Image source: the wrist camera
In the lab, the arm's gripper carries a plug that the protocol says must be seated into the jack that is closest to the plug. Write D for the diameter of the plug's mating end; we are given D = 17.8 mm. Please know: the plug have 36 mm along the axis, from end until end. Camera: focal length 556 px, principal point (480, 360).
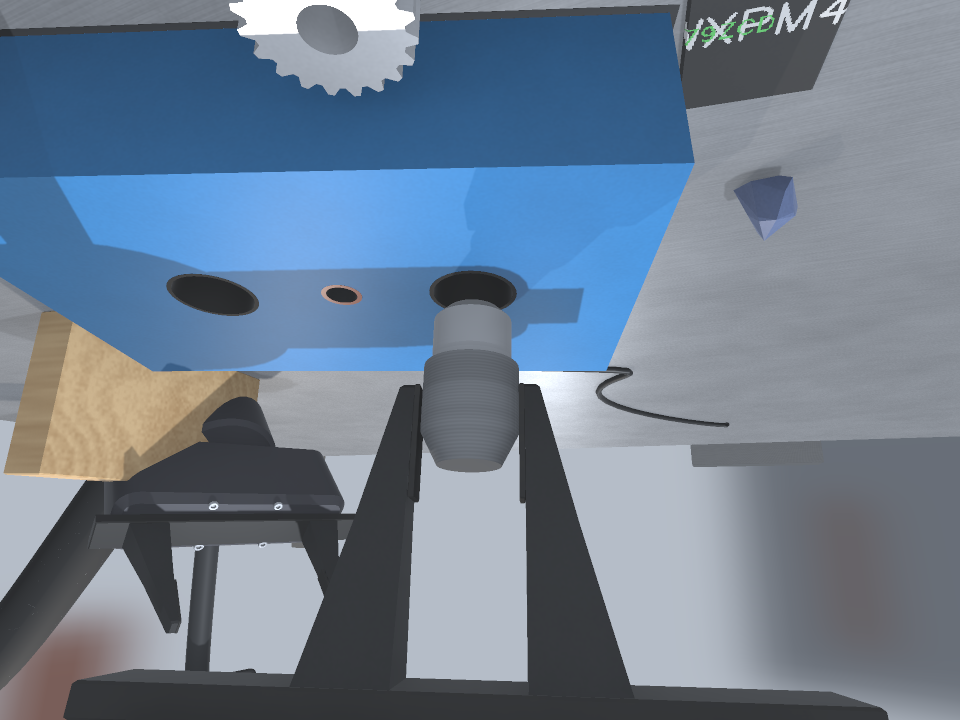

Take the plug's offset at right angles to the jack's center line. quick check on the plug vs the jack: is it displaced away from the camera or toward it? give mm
away from the camera, 4 mm

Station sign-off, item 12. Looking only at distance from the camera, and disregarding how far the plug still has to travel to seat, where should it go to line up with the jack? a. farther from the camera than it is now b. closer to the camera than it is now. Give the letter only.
b
